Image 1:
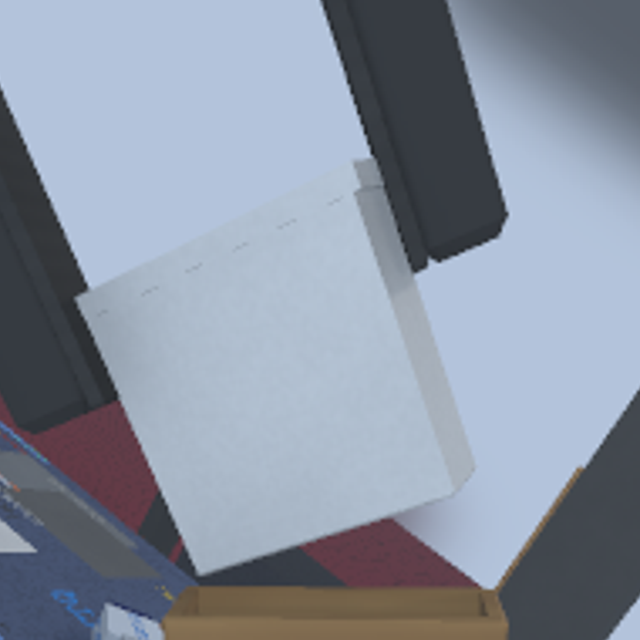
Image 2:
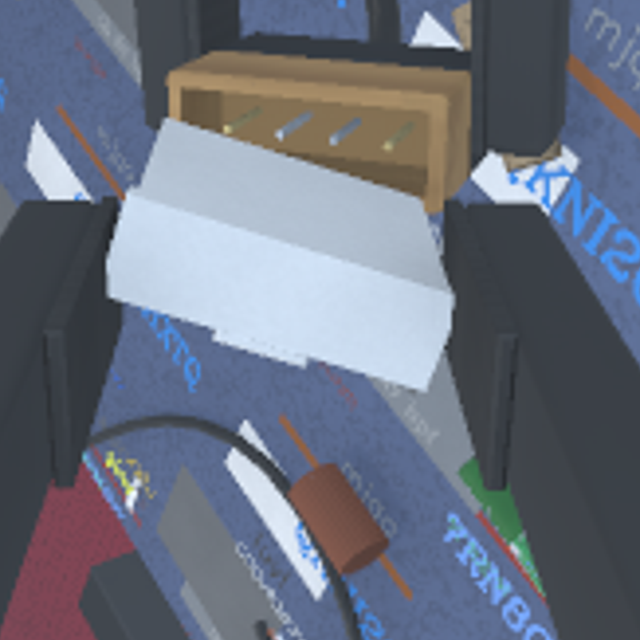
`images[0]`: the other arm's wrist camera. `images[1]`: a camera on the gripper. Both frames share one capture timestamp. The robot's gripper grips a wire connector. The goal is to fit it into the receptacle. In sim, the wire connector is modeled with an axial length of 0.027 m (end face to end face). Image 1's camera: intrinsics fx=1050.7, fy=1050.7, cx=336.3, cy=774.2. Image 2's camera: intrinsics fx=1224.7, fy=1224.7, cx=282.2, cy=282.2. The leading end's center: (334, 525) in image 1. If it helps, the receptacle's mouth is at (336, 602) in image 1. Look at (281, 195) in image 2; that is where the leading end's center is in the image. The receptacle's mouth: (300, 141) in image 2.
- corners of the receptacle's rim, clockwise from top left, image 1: (198, 589), (480, 591), (488, 617), (181, 614)
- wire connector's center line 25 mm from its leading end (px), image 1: (228, 251)
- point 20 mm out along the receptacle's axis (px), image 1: (336, 374)
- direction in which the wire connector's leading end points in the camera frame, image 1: [0.36, 0.85, 0.38]
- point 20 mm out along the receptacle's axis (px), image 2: (223, 197)
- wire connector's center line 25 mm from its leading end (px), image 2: (280, 288)
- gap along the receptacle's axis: 6.4 mm
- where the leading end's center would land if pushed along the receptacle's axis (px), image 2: (303, 178)
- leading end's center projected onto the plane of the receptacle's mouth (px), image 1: (334, 591)
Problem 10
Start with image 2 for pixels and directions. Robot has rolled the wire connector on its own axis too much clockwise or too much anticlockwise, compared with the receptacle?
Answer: clockwise
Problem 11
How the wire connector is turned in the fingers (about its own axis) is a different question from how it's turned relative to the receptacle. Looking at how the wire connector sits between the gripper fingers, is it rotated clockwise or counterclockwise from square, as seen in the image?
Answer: Clockwise
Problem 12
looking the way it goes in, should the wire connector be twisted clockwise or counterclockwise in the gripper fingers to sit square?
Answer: counterclockwise
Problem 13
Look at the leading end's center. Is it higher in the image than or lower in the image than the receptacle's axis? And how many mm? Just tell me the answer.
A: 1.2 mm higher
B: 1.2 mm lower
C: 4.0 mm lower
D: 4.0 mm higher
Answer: C
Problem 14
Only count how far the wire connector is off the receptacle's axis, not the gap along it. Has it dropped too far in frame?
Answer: Yes
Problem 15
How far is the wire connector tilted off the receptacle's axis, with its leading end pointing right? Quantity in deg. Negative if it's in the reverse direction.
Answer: -21
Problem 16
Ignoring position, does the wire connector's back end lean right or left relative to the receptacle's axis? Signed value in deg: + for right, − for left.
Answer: 21
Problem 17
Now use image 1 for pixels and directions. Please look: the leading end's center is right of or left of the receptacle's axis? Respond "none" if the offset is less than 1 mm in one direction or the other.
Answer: none
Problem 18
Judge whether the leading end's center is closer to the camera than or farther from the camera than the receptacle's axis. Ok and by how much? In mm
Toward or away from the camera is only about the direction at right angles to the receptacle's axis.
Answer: farther, 4.0 mm
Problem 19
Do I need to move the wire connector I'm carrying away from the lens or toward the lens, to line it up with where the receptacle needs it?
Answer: I need to move it toward the lens.
